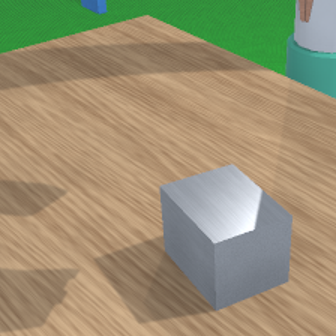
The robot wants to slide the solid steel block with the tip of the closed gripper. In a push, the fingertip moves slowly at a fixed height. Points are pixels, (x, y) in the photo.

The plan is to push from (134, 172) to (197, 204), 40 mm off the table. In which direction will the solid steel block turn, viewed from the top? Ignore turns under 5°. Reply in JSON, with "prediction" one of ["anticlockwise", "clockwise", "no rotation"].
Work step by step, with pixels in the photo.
In the photo, it goes mostly right.
The center of mass is at (224, 234). Projected to the push's height, it's at (224, 217).
The push's line passes through the center of mass.
Pushing right, through the center of mass, slides it with almost no turn.
Answer: {"prediction": "no rotation"}
